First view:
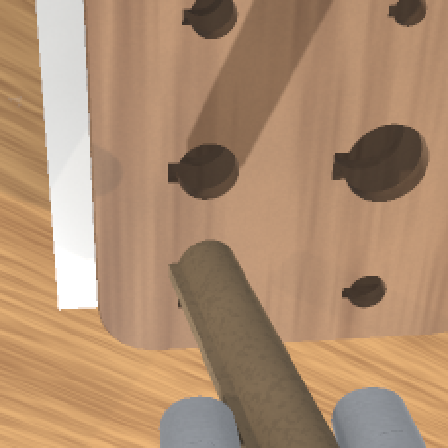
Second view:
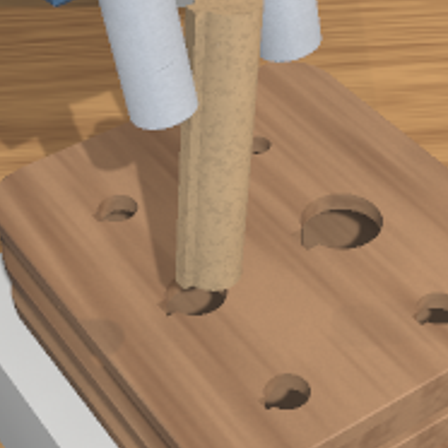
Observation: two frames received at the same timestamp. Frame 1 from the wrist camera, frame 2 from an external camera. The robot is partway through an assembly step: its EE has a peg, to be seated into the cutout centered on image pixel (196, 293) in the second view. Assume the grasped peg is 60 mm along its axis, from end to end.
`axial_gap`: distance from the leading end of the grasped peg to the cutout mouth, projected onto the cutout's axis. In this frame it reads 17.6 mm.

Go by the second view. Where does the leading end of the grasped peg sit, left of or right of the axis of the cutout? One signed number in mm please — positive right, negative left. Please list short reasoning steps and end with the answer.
Leading end at (212, 271), cutout at (196, 293)
Gap along the axis ≈ 17.6 mm
Pushed straight in, it lands at (216, 331)
Its miss has a component of 17.1 px right
Scale that way ≈ 4.71 px/mm
Offset = 17.1 / 4.71 = 3.6 mm
So: +3.6
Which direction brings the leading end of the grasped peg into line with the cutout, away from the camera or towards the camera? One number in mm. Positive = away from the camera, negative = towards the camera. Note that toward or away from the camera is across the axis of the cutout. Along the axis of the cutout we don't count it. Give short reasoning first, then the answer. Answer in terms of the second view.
The second view: leading end at (212, 271), cutout at (196, 293)
The first view: leading end at (206, 264), cutout at (208, 171)
Let g be the gap along the axis, d the offset away from the second view's camera, and s the offset to the right in the second view
s ≈ 3.6 mm
In the second view it looks 4.0 mm out along the axis: 0.7 g + 0.71 d - 0.01 s = 4.0
In the first view it looks 17.8 mm out along the axis: 0.48 g - 0.6 d + 0.64 s = 17.8
Solving: g = 17.6 mm, d = -11.7 mm
So: +11.7
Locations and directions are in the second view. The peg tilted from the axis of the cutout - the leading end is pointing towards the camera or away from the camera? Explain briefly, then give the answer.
If it were straight, the peg would be seen about 46° from end-on
It's seen about 50° from end-on
Its tail end leans 50 - 46 = 4° away from the camera, so its leading end points towards the camera
So: towards
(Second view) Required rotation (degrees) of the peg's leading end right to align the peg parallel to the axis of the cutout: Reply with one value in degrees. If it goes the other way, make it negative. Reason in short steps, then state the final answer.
Leading end at (212, 271)
50 mm back along its center line: (225, 50)
If it were straight, that would be at (196, 61)
The difference has a component of 30.2 px right
At about 5.85 px/mm, that's 30.2 / 5.85 = 5.2 mm
Its tail end leans asin(5.2 / 50) = 6° that way, so its leading end points left
So: +6
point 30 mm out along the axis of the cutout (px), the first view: (231, 247)
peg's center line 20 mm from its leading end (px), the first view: (235, 323)
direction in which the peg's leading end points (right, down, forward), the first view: [-0.21, -0.48, 0.85]
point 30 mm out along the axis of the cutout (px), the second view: (186, 187)
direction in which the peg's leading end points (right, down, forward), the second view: [-0.06, 0.74, 0.66]
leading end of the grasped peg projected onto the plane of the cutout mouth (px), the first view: (194, 220)
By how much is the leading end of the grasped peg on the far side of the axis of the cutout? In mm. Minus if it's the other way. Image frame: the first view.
+10.8
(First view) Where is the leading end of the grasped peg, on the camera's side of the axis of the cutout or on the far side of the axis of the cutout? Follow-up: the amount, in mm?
10.8 mm to the far side
